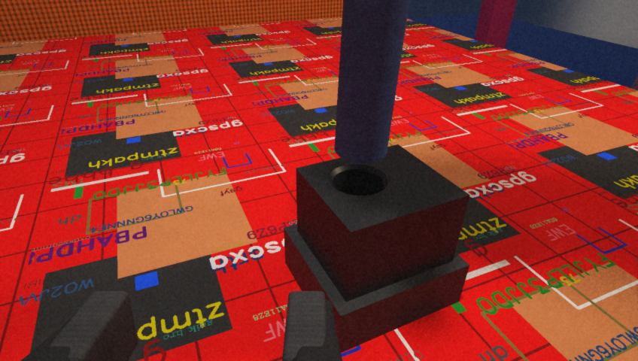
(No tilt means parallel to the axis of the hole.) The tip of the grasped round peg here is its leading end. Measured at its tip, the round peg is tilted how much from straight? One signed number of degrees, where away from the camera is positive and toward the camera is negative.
+3°
